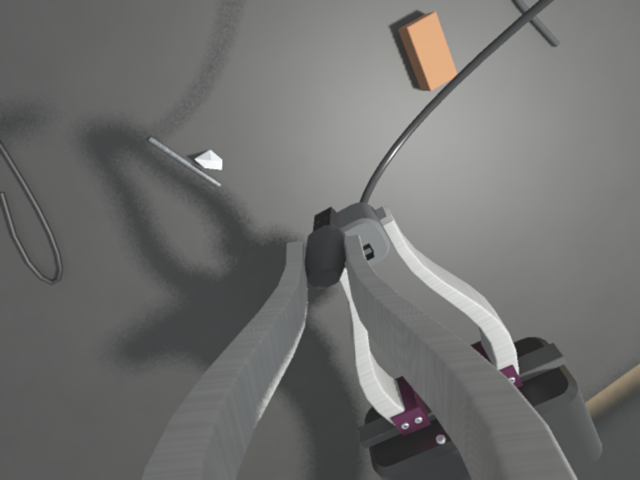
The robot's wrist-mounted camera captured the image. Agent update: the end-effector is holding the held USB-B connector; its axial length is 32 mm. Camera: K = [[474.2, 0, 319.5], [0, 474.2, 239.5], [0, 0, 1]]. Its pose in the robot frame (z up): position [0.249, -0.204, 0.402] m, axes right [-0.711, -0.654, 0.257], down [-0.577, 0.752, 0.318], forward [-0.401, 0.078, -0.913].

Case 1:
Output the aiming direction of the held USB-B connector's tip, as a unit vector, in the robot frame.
[0.05, -0.50, -0.87]
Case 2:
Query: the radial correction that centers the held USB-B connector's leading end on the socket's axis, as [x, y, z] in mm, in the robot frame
[-28.2, 5.6, 0.7]
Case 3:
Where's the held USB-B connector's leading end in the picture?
(328, 216)
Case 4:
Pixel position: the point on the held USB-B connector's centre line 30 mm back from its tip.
(324, 273)
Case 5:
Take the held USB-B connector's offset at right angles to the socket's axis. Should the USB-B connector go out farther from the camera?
Yes
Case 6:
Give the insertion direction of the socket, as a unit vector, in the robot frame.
[-0.07, -0.24, -0.97]
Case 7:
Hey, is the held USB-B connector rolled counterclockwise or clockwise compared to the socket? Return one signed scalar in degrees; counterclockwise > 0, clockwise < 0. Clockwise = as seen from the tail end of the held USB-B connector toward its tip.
7.0
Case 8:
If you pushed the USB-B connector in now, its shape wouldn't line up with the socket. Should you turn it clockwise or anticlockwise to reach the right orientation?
Turn it clockwise.
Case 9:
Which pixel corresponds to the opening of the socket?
(364, 253)
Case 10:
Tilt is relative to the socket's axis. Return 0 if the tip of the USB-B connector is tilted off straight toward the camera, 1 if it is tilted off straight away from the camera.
0
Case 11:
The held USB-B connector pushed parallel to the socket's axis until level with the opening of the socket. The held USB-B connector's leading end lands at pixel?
(326, 204)
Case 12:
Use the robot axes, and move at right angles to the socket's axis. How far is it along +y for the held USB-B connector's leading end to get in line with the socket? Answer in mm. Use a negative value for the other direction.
5.6
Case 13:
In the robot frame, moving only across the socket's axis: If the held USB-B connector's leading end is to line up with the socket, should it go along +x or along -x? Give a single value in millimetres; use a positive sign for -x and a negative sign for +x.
28.2
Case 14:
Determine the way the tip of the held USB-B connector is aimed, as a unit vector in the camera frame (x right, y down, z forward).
[0.06, -0.68, 0.73]
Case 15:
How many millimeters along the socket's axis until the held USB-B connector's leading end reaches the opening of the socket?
12.7 mm
